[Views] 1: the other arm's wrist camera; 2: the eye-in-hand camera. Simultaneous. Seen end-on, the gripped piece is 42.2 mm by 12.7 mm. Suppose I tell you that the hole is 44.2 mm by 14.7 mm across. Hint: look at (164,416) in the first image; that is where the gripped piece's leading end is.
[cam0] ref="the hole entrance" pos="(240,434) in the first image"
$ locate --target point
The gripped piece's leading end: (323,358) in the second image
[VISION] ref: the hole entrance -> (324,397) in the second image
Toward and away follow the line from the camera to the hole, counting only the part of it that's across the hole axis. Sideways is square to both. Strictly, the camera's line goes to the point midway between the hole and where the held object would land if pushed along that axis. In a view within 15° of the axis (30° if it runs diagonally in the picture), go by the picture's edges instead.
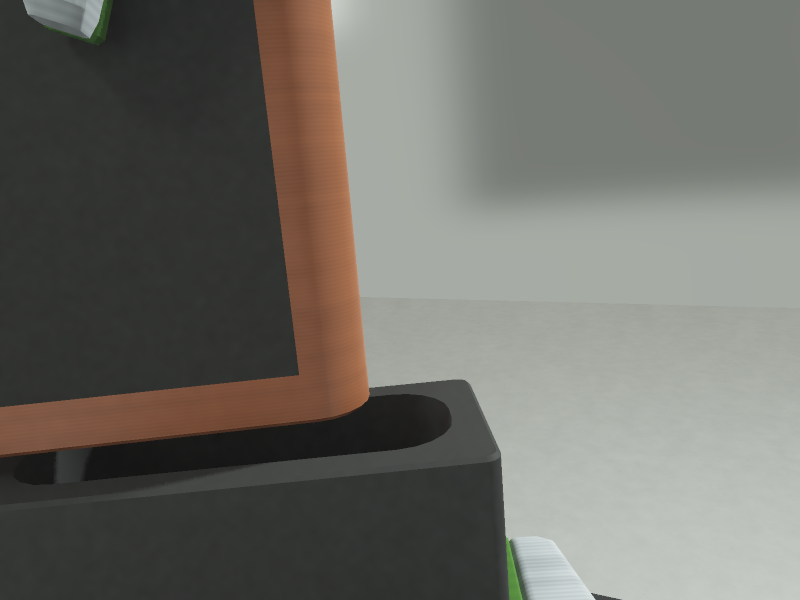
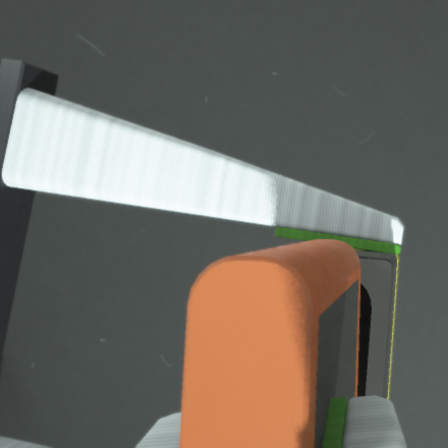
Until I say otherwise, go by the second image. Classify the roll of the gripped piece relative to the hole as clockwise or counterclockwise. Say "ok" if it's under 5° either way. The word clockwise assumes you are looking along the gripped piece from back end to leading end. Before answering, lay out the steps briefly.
Across its leading end, its midline runs from (290,357) to (355,360)
Matched to the hole, that would run from (290,355) to (355,362)
So it's rolled about 3° counterclockwise
So: ok
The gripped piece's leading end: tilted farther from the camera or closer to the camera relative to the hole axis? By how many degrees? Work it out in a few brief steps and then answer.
Leading end at (323,358)
30 mm back along its center line: (288,407)
If it were straight, that would be at (290,406)
The difference has a component of 1.7 px farther from the camera
At about 7.77 px/mm, that's 1.7 / 7.77 = 0.2 mm
Its back end leans asin(0.2 / 30) = 0° that way
So: 0°
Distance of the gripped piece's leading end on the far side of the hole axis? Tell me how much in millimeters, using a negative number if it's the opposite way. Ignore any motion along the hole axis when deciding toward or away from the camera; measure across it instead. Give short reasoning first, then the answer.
The second image: leading end at (323,358), hole at (324,397)
The first image: leading end at (164,416), hole at (240,434)
Let g be the gap along the axis, d the offset away from the second image's camera, and s the offset to the right in the second image
s ≈ -3.7 mm
In the second image it looks -5.3 mm out along the axis: 0.28 g + 0.96 d + 0.05 s = -5.3
In the first image it looks 3.2 mm out along the axis: 0.93 g - 0.25 d + 0.28 s = 3.2
Solving: g = 2.9 mm, d = -6.2 mm
So: -6.2
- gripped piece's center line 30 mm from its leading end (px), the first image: (112,114)
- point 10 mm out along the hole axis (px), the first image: (226,342)
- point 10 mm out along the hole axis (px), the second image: (315,413)
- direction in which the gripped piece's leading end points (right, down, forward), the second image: [0.07, 0.12, 0.99]
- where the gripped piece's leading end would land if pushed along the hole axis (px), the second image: (325,355)
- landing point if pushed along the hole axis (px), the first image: (169,443)
